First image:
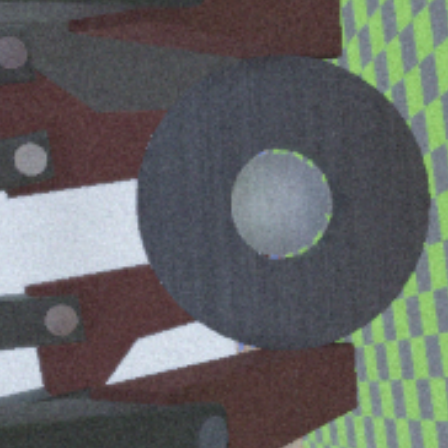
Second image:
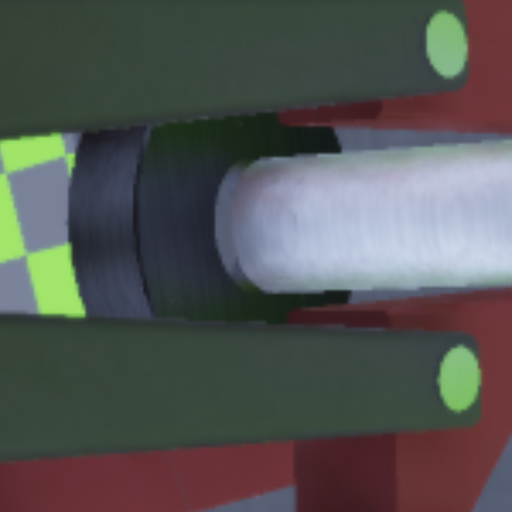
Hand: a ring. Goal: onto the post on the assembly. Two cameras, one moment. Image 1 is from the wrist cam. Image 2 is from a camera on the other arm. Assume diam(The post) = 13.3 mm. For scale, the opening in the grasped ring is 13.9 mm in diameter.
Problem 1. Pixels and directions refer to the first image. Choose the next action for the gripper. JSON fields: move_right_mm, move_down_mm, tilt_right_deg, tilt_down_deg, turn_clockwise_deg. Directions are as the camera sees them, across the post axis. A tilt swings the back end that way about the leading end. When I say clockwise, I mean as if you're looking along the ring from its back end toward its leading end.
{"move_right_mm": 0.0, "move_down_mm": 0.0, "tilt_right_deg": 0, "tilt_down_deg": 0, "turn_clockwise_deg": 0}
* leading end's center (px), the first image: (278, 204)
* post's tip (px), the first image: (276, 204)
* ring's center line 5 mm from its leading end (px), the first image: (284, 203)
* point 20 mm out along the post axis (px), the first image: (304, 203)
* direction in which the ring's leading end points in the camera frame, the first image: [-0.23, -0.06, 0.97]
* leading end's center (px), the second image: (259, 226)
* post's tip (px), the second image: (272, 225)
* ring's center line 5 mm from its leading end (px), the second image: (217, 228)
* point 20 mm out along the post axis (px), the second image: (110, 234)
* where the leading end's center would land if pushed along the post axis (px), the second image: (272, 225)
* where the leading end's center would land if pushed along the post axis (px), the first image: (276, 204)
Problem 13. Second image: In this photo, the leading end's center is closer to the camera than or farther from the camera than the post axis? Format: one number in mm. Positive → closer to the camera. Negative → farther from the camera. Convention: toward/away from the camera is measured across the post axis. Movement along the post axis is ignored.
0.0
